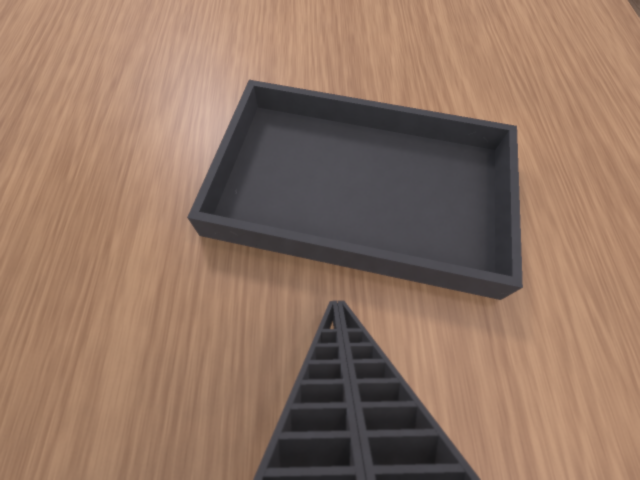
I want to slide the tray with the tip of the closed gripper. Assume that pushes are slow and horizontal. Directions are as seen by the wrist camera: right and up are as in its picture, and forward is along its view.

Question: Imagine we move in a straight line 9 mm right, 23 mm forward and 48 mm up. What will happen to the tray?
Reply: It slides along with almost no turn.
